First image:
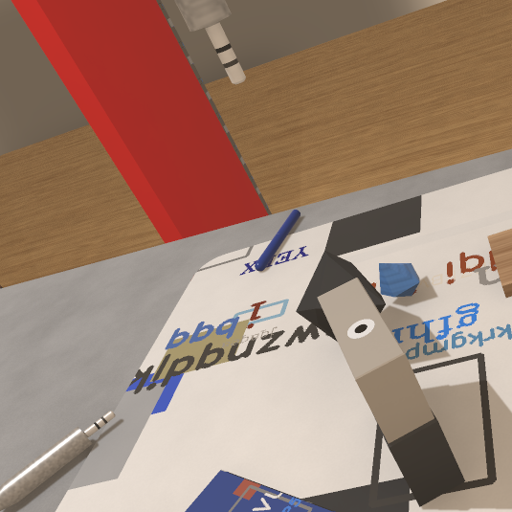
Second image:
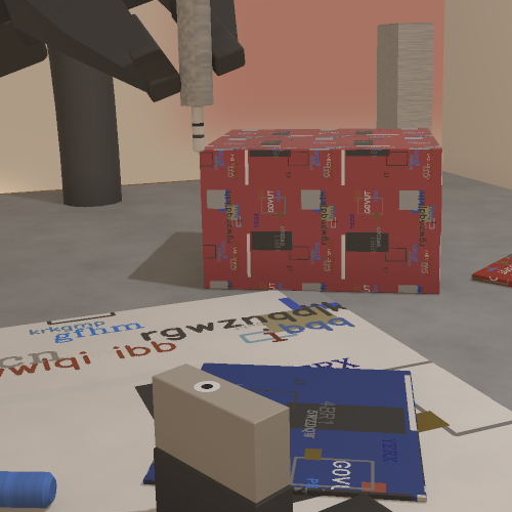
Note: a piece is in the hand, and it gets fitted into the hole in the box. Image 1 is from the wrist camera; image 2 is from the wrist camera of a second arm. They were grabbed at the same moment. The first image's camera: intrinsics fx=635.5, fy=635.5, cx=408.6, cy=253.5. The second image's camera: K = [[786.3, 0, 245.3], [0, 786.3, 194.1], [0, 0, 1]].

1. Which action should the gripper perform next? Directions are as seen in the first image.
It's lined up and straight, so guide it straight in.
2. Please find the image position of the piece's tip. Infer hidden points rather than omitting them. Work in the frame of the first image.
[240, 82]
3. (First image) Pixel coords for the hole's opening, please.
[360, 328]
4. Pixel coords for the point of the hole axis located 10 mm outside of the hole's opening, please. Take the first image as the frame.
[347, 302]
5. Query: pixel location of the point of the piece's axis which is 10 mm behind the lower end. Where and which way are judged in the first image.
[219, 40]
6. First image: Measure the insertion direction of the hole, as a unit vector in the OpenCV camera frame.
[0.33, 0.81, 0.48]
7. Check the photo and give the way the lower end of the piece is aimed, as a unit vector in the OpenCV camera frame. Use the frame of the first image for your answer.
[0.33, 0.81, 0.49]
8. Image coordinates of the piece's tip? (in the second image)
[198, 151]
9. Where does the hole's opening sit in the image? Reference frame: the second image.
[207, 386]
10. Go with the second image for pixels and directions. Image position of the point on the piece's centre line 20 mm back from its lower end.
[196, 84]
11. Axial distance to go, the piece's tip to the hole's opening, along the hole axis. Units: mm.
76.0 mm
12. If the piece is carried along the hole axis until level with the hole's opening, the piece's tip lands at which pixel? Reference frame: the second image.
[207, 386]
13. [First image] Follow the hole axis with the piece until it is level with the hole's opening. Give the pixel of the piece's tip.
[360, 329]
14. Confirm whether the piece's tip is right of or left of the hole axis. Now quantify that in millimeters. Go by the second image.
0.0 mm
